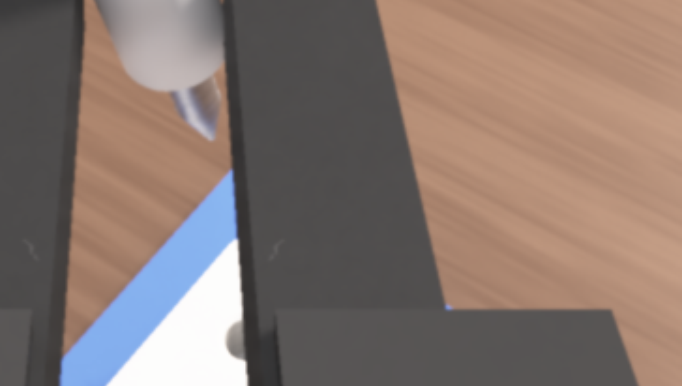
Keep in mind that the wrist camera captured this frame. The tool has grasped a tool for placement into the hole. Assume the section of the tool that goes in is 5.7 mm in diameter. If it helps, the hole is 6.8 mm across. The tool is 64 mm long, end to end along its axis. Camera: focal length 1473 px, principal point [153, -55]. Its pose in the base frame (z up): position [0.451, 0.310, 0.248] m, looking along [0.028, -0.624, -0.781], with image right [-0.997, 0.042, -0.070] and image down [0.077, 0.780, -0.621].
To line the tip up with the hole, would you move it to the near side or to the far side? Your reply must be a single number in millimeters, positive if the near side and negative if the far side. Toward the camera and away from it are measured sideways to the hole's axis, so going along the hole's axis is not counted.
+2.1
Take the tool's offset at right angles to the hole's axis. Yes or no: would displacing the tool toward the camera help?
Yes
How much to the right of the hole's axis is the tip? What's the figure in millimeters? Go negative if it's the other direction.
-2.9
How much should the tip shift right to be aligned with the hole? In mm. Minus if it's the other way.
+2.9
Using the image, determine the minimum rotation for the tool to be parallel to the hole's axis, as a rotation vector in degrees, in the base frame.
[0, -9, 0]
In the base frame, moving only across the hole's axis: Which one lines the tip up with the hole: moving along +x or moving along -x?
-x
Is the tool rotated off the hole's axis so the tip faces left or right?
Right
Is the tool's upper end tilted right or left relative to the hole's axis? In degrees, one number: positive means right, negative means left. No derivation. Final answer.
-9
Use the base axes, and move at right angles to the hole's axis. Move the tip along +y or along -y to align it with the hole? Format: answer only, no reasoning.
+y
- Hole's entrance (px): [246, 338]
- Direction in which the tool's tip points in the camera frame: [0.22, 0.60, 0.77]
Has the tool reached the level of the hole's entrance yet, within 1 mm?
No
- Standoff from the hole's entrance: 55.7 mm
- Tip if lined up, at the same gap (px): [236, 151]
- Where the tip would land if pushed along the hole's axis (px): [226, 326]
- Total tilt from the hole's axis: 9°
